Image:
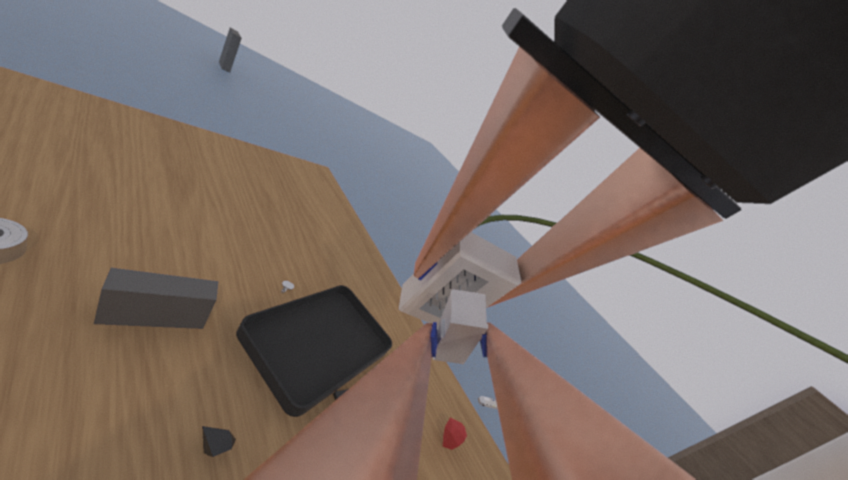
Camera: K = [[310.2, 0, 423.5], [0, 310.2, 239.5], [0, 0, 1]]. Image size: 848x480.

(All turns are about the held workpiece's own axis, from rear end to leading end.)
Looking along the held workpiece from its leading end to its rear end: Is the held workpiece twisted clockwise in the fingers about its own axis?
No

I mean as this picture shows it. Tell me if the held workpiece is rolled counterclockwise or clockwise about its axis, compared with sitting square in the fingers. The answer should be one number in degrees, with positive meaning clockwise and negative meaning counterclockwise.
14

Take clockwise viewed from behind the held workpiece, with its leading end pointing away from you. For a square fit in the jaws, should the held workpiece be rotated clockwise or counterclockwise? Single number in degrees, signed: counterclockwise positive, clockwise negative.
14

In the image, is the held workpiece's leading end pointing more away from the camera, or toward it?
Away
